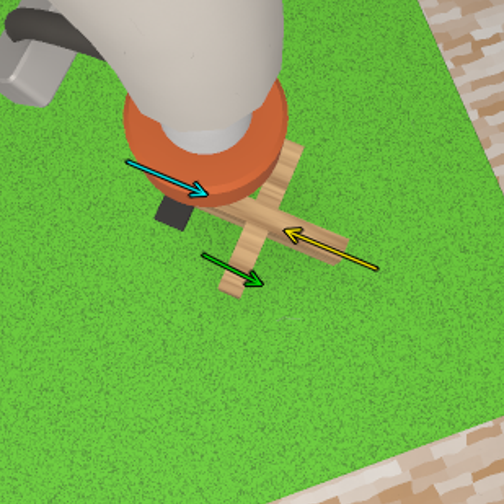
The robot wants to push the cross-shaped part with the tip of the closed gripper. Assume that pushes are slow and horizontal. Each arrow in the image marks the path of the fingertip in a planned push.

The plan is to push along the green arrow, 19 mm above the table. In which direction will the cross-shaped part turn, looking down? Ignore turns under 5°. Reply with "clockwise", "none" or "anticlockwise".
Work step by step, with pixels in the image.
The push goes from [203, 254] to [260, 284].
In the image, it goes mostly right.
The center of mass is at [261, 219].
The push's line passes below the center of mass.
Pushing right, below the center of mass, turns it counterclockwise.
Answer: anticlockwise
